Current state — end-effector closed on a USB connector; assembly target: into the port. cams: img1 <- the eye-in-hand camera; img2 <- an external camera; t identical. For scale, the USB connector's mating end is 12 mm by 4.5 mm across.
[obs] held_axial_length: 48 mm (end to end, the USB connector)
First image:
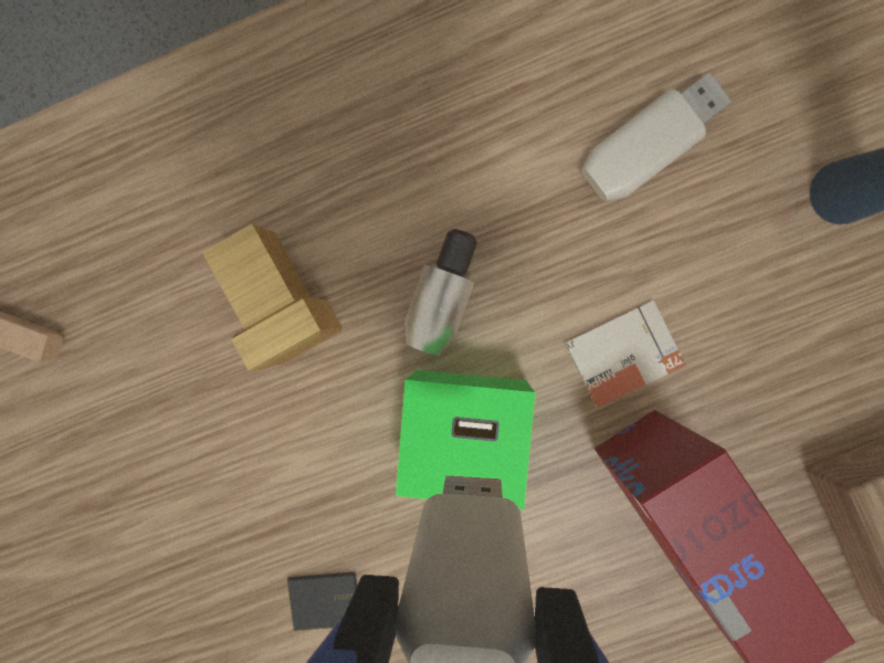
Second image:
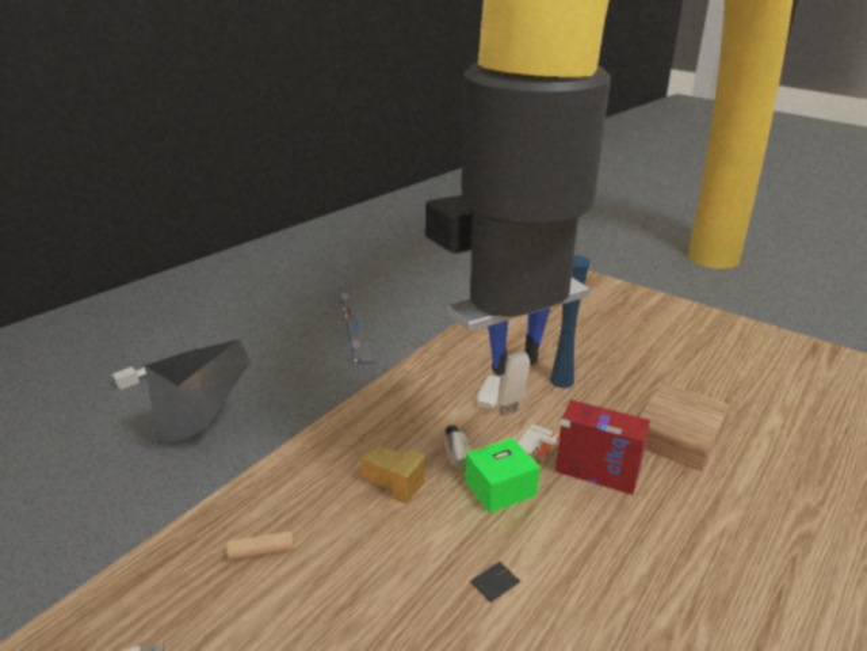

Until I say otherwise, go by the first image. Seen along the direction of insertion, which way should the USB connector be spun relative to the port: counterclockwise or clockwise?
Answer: It should be spun clockwise.

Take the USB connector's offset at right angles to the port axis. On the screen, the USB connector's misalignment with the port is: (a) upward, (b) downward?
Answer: (b) downward

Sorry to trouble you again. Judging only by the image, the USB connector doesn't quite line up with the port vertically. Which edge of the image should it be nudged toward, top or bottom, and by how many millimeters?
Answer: Top, 3.3 mm

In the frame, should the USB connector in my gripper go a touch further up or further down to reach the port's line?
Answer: up

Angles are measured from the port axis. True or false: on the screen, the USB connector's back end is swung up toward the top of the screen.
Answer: False

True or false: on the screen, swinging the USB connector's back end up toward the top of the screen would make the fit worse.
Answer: False

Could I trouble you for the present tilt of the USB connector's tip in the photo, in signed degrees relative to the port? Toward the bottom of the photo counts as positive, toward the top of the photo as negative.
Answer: -7°
